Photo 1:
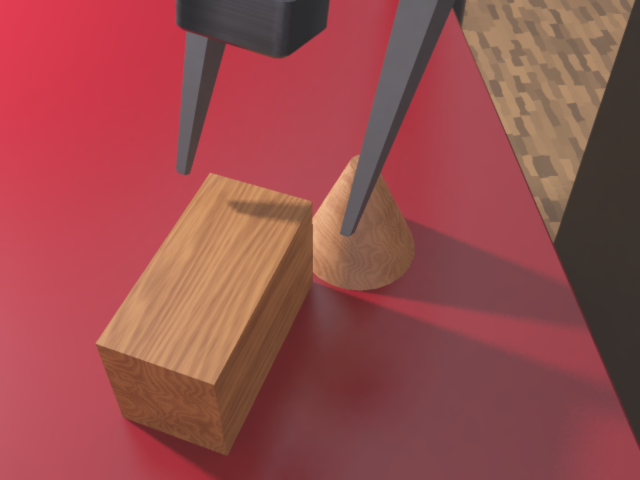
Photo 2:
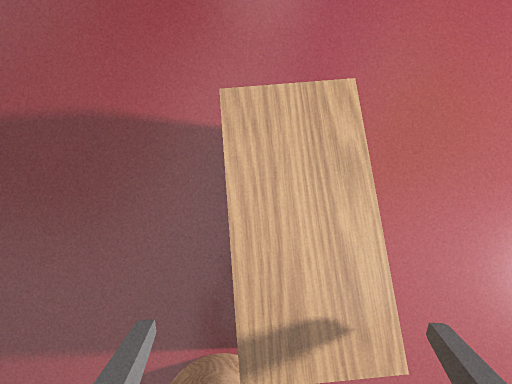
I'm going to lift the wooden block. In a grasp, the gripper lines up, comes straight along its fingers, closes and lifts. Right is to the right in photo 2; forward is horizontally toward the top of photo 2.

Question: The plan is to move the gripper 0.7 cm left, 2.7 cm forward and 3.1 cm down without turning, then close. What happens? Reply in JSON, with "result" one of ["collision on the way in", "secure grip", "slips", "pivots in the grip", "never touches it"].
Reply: {"result": "collision on the way in"}

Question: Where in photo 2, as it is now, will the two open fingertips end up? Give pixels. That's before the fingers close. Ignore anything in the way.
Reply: (164, 250) and (367, 252)

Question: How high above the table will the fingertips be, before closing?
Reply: 5.1 cm

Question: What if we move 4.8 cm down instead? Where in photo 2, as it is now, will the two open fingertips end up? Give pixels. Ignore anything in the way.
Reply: (185, 309) and (375, 311)

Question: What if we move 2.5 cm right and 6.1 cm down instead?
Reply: (239, 306) and (415, 308)

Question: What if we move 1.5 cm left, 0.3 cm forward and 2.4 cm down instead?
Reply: (134, 308) and (358, 311)

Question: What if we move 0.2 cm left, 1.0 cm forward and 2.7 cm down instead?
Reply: (171, 290) and (386, 292)
